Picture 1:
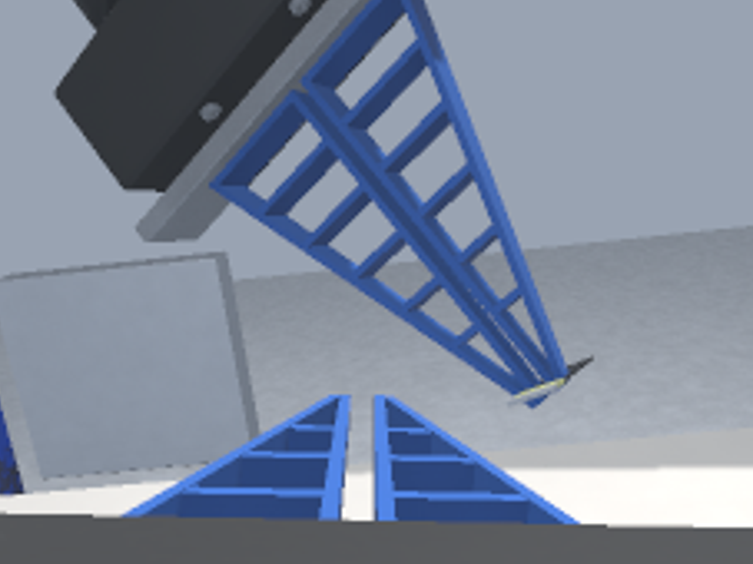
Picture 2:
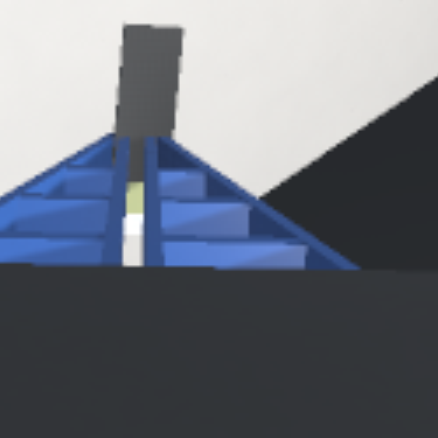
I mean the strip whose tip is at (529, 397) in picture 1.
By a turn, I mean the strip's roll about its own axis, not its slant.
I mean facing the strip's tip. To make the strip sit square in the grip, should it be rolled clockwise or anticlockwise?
Anticlockwise

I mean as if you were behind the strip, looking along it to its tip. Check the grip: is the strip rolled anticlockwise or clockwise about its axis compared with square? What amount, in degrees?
17° anticlockwise

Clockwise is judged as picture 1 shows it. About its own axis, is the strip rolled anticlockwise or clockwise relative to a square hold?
Clockwise
